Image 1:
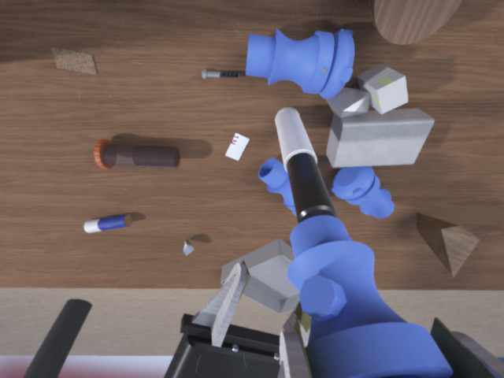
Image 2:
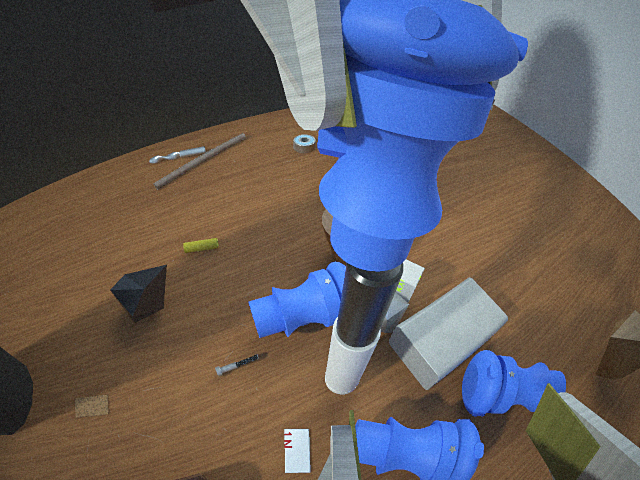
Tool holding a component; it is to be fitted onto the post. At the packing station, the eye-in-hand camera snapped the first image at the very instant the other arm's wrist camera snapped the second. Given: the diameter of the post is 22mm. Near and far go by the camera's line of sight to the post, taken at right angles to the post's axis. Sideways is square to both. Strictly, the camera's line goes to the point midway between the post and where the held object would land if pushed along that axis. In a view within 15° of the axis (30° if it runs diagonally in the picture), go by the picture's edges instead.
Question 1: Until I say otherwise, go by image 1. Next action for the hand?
Swing the component's back end 5° left, pivoting on its leading end. Move the component 2.3 mm right and 3.2 mm farther from the camera. Then slide it straight on.
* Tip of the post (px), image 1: (317, 221)
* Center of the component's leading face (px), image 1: (316, 234)
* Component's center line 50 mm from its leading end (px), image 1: (359, 345)
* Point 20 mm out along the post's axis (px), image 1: (326, 251)
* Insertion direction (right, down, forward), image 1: [0.00, -0.65, 0.76]
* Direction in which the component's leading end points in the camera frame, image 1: [-0.07, -0.62, 0.78]
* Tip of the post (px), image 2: (376, 261)
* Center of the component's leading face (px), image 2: (370, 240)
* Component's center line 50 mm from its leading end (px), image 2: (402, 104)
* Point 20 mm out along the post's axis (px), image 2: (386, 223)
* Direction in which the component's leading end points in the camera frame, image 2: [-0.08, 0.71, 0.70]
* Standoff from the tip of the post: 10.9 mm
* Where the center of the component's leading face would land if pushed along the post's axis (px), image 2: (365, 260)
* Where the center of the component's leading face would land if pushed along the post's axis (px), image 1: (312, 218)

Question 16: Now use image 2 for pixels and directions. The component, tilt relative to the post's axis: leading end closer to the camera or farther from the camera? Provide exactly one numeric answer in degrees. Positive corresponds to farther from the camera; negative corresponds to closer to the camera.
-4

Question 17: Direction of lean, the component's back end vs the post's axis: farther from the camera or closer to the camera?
Farther

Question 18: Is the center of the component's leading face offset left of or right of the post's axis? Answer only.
Left
